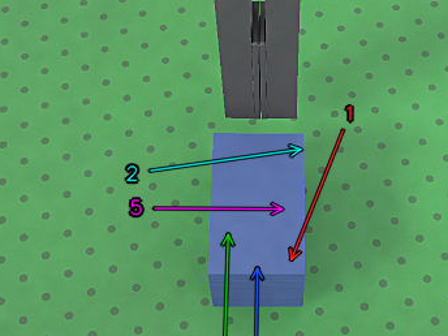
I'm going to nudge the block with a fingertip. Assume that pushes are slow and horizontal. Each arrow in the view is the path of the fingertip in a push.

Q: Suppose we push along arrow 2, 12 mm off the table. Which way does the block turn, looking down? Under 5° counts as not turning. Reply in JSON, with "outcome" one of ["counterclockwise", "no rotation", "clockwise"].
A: {"outcome": "clockwise"}
